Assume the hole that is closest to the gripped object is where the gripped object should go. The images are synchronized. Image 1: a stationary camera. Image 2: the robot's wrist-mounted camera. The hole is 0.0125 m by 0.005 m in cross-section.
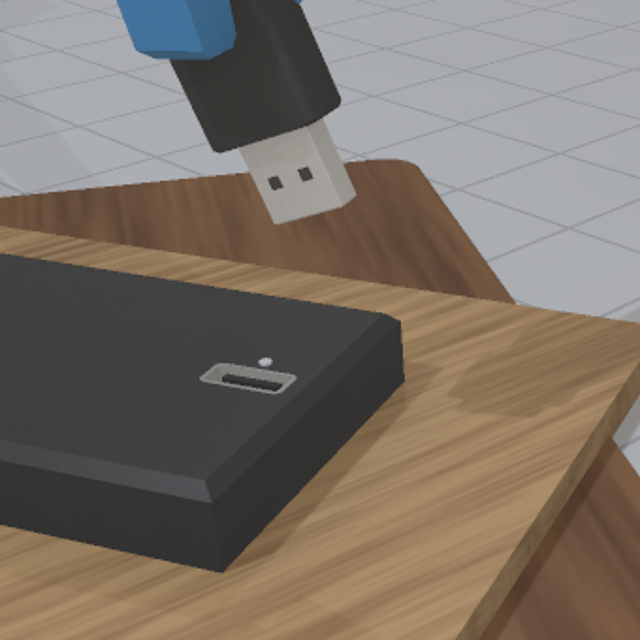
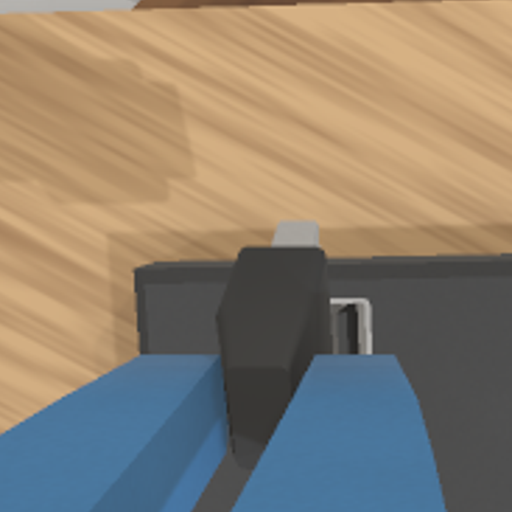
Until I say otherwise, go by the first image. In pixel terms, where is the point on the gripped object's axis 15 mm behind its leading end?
(269, 108)
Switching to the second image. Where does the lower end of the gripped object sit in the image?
(302, 268)
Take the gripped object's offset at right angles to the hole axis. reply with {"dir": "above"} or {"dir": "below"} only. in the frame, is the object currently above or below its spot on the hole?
{"dir": "above"}
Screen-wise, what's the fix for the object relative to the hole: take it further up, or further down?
Take it further down on the screen.
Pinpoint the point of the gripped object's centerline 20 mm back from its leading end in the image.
(278, 356)
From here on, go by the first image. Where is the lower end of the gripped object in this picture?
(315, 210)
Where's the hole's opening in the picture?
(248, 378)
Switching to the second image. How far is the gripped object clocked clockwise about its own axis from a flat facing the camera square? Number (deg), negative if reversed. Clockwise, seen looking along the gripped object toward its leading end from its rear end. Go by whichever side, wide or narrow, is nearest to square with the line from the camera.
-17
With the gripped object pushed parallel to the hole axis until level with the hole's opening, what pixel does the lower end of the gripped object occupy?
(337, 248)
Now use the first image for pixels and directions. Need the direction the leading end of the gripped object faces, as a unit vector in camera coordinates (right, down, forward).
[0.34, 0.85, 0.40]
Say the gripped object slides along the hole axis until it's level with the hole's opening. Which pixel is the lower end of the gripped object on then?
(332, 389)
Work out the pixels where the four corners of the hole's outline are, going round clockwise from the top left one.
(203, 379), (220, 364), (292, 377), (276, 392)
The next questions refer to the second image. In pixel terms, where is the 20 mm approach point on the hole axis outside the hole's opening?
(326, 373)
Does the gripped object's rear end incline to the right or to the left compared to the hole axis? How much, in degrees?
2° right
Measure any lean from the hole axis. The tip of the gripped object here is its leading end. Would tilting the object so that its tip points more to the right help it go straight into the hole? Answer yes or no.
yes
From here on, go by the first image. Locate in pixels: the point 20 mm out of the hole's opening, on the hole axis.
(232, 255)
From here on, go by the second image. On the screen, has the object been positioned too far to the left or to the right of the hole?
It has been positioned too far to the left.
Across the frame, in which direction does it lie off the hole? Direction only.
left
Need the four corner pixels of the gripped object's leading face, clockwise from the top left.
(278, 220), (318, 220), (325, 313), (286, 313)
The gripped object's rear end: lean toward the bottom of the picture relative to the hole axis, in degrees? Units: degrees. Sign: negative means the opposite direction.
+21
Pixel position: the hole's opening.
(348, 348)
